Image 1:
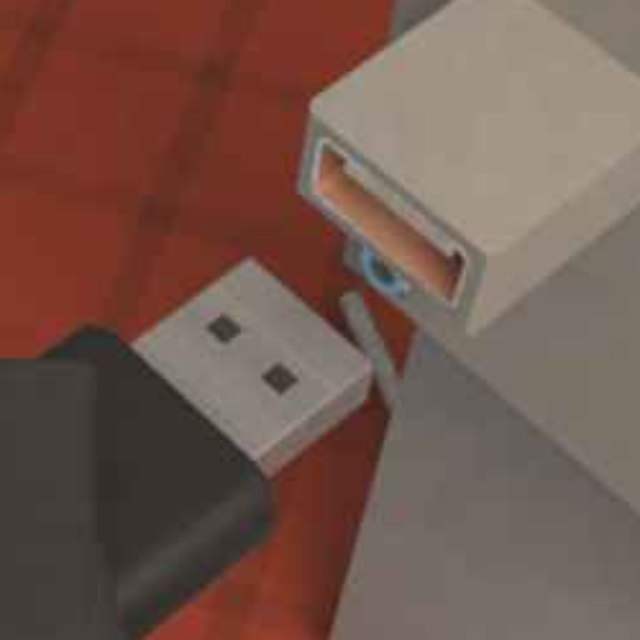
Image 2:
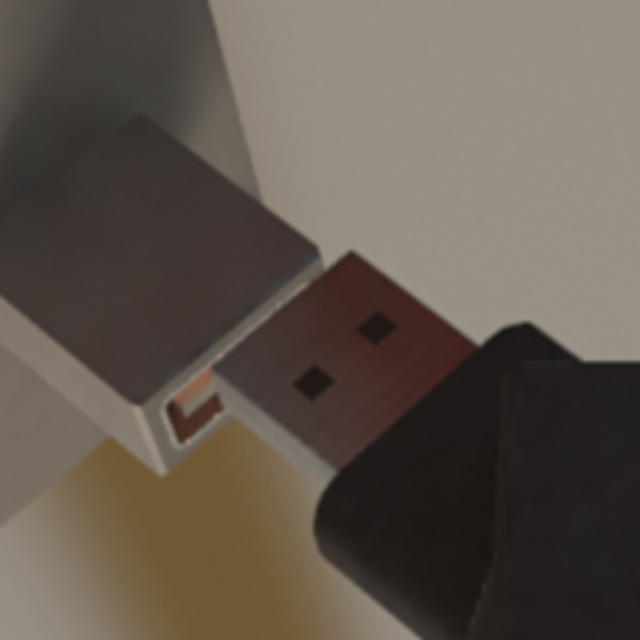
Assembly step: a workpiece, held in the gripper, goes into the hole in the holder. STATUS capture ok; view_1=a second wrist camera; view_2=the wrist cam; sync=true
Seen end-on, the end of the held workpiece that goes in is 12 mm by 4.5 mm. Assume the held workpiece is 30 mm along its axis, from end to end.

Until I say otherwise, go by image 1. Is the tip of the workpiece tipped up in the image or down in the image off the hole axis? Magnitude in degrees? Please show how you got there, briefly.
Tip at (308, 326)
10 mm back along its center line: (202, 408)
If it were straight, that would be at (201, 407)
The difference has a component of 0.6 px down in the image
At about 15.04 px/mm, that's 0.6 / 15.04 = 0.0 mm
Its tail end leans asin(0.0 / 10) = 0° that way
=> 0°

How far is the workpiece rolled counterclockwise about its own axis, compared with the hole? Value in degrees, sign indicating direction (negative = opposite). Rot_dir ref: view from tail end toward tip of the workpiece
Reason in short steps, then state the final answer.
Across its tip, its midline runs from (247, 273) to (372, 382)
Matched to the hole, that would run from (247, 273) to (372, 382)
So it's rolled about 0°
=> 0

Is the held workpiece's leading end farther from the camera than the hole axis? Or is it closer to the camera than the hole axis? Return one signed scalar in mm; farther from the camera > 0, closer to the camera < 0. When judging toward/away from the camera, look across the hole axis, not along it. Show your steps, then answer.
Image 1: tip at (308, 326), hole at (387, 222)
Image 2: tip at (286, 325), hole at (243, 365)
Let g be the gap along the axis, d the offset away from image 1's camera, and s the offset downward in image 1
s ≈ 2.5 mm
In image 1 it looks 8.4 mm out along the axis: 0.85 g + 0.53 d - 0.01 s = 8.4
In image 2 it looks 0.5 mm out along the axis: 0.86 g - 0.38 d - 0.35 s = 0.5
Solving: g = 5.0 mm, d = 7.8 mm
=> 7.8

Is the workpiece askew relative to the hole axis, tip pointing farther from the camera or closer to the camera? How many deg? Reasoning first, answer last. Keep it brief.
Tip at (308, 326)
10 mm back along its center line: (202, 408)
If it were straight, that would be at (201, 407)
The difference has a component of 0.2 px closer to the camera
At about 6.1 px/mm, that's 0.2 / 6.1 = 0.0 mm
Its tail end leans asin(0.0 / 10) = 0° that way
=> 0°

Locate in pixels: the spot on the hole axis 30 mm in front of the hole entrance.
(37, 482)

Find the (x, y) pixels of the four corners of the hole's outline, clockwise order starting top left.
(323, 138), (466, 256), (452, 305), (314, 190)

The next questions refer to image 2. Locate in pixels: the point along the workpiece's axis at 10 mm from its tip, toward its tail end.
(400, 415)

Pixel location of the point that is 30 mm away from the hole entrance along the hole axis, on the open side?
(578, 632)

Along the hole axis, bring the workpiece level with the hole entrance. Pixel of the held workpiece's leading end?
(231, 282)

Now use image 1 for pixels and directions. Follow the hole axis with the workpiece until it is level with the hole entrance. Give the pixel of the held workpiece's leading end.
(360, 288)
